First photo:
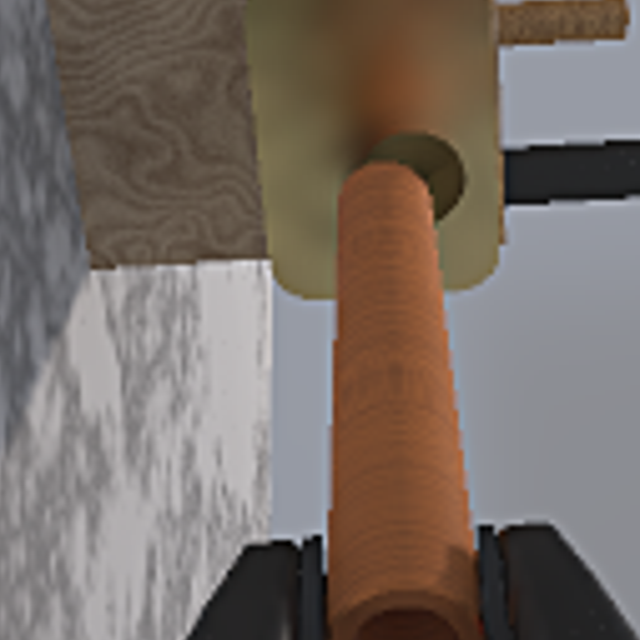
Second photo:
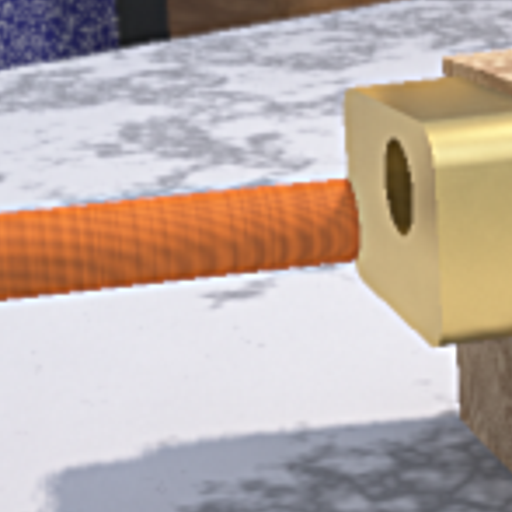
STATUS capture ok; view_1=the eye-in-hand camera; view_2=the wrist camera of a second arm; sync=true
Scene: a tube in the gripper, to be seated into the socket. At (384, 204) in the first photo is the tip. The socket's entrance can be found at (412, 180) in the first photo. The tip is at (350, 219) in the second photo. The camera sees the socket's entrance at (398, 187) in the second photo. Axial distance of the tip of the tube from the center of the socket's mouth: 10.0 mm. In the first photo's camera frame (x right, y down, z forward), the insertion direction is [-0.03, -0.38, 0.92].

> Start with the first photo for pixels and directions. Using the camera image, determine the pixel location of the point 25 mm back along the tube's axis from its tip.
(387, 267)

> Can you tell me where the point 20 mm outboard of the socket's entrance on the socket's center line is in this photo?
(416, 228)

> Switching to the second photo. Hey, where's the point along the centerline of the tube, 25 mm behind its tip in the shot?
(221, 233)

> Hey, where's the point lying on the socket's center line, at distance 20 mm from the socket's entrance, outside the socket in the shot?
(297, 199)

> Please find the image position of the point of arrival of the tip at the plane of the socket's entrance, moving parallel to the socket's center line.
(399, 213)

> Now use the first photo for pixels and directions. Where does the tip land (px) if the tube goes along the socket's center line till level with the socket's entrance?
(383, 181)

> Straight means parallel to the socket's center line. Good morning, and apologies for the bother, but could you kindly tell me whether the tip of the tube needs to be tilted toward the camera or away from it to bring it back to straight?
Toward

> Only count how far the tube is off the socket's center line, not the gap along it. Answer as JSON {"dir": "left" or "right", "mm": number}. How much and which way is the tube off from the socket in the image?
{"dir": "left", "mm": 5.2}

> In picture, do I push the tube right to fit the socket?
Yes

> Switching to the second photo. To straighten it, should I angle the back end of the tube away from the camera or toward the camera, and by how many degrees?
Toward the camera, 2 degrees

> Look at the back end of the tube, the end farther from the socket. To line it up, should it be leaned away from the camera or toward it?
Toward it

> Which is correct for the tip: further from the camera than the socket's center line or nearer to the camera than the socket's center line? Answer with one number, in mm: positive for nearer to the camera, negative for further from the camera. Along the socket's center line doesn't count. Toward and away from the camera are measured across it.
-1.3

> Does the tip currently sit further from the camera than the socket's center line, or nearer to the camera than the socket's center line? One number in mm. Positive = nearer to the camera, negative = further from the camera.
-1.3
